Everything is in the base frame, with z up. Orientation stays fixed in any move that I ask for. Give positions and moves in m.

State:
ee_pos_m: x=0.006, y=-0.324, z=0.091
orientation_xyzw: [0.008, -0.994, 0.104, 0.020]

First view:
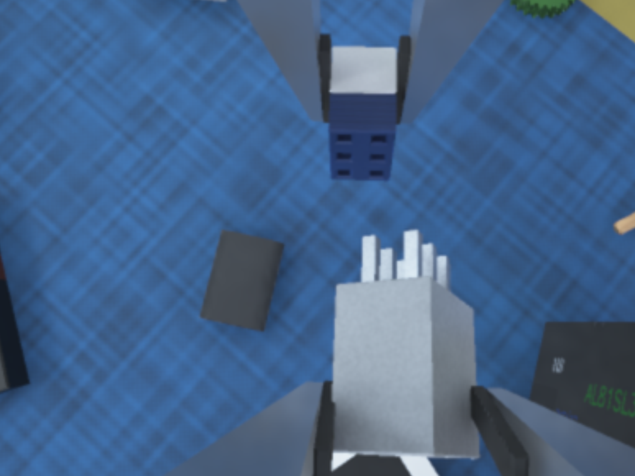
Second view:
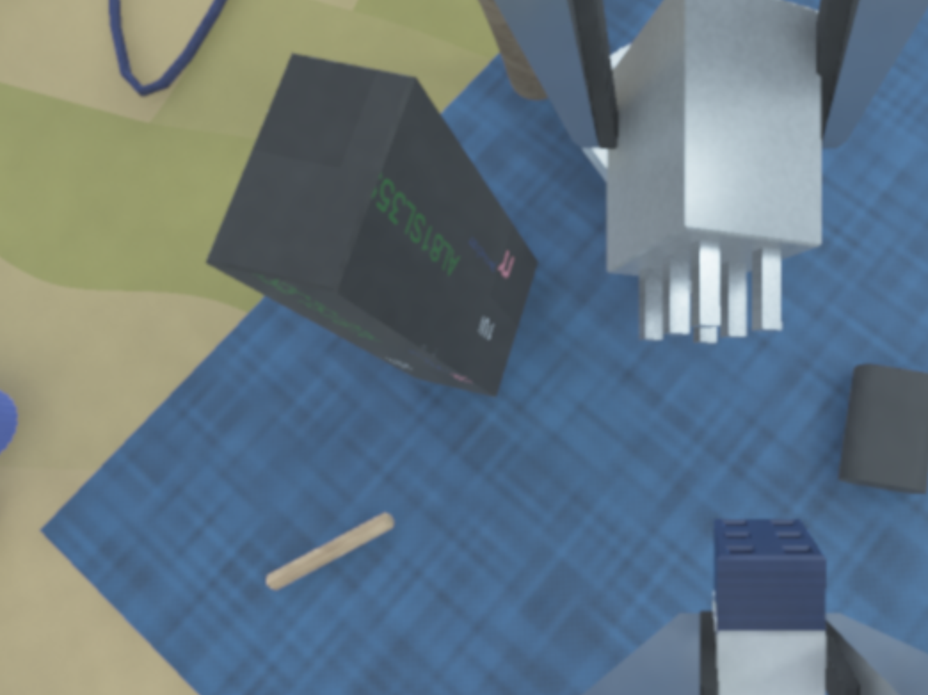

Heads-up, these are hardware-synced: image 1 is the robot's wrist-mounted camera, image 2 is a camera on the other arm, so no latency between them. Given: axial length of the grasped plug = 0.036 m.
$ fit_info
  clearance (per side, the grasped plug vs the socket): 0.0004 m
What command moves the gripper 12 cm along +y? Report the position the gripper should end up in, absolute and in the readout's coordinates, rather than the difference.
x=0.006, y=-0.204, z=0.091
